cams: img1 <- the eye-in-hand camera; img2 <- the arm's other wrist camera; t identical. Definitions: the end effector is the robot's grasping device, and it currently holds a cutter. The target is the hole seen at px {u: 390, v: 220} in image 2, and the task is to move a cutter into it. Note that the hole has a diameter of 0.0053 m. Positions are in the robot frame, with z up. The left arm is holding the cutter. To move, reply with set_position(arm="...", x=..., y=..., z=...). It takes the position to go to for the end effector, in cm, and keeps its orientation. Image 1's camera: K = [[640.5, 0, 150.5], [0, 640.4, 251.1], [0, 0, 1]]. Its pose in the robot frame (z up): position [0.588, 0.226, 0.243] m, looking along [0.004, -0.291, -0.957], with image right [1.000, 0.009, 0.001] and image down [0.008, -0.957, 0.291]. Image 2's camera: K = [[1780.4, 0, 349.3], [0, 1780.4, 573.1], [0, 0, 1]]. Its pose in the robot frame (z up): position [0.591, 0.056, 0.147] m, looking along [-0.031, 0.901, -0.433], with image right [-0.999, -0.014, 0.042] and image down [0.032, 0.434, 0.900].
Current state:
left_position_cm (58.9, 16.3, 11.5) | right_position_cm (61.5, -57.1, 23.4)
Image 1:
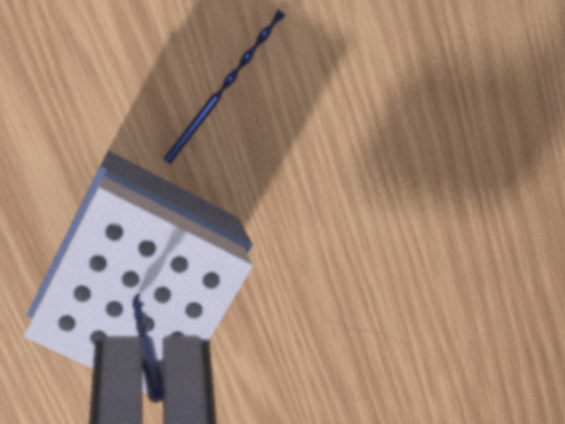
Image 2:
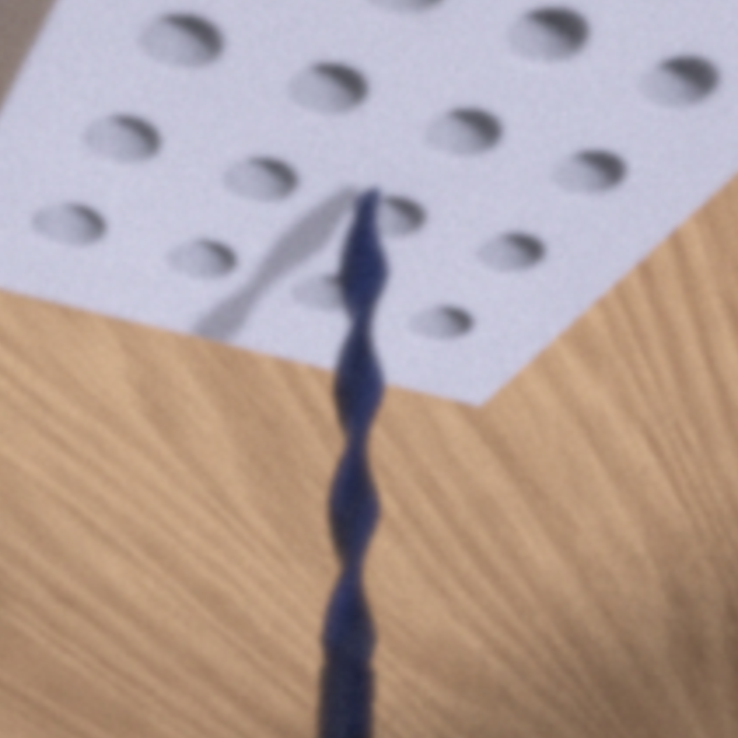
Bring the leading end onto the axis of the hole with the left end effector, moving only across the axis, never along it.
set_position(arm="left", x=58.7, y=16.8, z=11.5)

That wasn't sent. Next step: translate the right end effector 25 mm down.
set_position(arm="right", x=61.5, y=-57.1, z=20.9)
